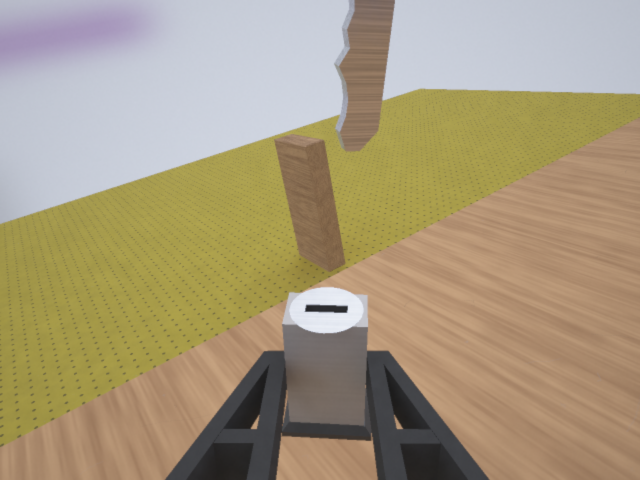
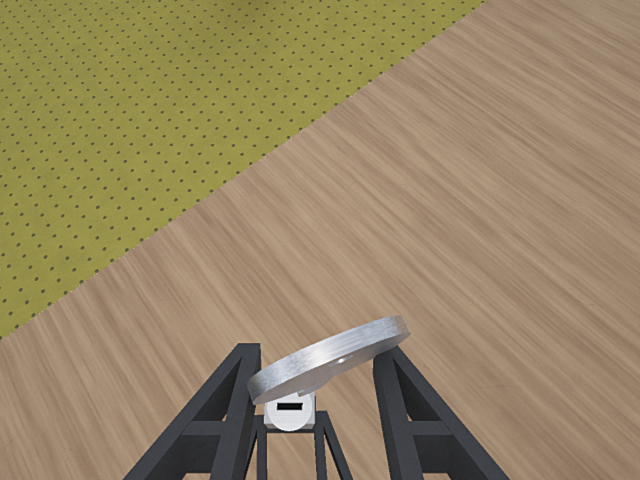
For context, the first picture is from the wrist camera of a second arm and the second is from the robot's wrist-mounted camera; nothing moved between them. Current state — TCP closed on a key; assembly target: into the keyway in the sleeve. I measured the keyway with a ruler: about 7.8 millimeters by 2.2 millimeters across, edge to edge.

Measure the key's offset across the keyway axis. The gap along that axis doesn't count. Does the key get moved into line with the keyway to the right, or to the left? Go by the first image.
left
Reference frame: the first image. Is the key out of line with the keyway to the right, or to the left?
right
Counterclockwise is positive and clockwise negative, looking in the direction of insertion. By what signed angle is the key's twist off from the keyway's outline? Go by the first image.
+23°
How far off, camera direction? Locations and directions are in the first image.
0.6 mm too far from the camera.
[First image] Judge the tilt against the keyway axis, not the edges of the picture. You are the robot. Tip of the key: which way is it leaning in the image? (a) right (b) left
b
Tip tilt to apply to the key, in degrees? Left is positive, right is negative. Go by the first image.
-5°
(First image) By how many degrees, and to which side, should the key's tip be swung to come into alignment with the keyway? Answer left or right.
5 degrees, right
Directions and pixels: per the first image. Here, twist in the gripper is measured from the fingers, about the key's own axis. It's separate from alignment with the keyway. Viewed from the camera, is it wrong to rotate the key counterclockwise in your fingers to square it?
Yes
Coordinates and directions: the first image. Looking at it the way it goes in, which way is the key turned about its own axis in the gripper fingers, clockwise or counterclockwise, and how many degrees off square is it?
23° counterclockwise
